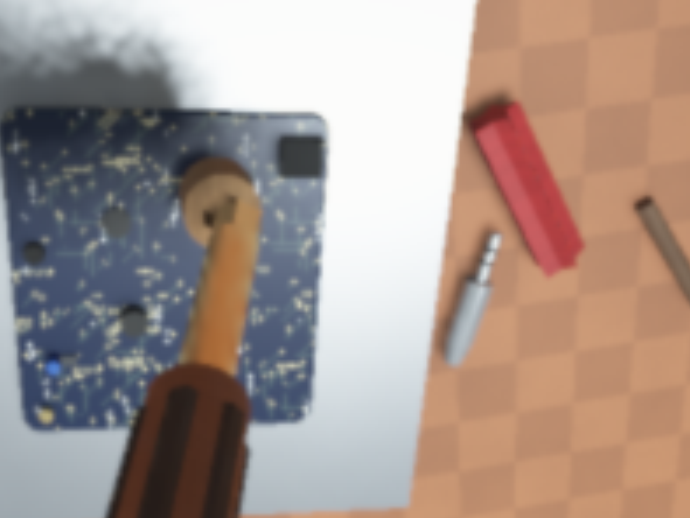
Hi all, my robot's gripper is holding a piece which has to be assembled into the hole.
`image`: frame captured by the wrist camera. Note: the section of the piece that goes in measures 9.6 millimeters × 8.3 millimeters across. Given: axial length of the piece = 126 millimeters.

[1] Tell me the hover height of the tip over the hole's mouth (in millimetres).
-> 36.0 mm
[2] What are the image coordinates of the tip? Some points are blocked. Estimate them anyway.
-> [239, 219]
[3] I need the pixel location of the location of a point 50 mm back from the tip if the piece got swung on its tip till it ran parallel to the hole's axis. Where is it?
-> [275, 333]
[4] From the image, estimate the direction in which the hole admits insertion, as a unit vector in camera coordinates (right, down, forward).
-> [-0.16, -0.54, 0.82]
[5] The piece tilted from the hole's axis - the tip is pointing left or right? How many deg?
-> Right, 15 degrees
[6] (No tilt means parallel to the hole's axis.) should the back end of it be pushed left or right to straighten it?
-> right
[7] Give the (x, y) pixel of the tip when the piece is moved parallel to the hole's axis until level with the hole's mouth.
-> [220, 160]
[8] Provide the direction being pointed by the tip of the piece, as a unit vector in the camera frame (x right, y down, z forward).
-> [0.07, -0.66, 0.75]
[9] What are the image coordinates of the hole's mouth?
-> [222, 213]
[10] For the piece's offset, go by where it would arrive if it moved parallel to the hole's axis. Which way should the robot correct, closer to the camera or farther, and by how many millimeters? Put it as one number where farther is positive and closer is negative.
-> +11.8 mm
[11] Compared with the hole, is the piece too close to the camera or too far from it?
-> Too close
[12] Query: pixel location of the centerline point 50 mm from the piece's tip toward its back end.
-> [205, 372]
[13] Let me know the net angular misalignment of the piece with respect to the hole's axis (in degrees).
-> 15 degrees
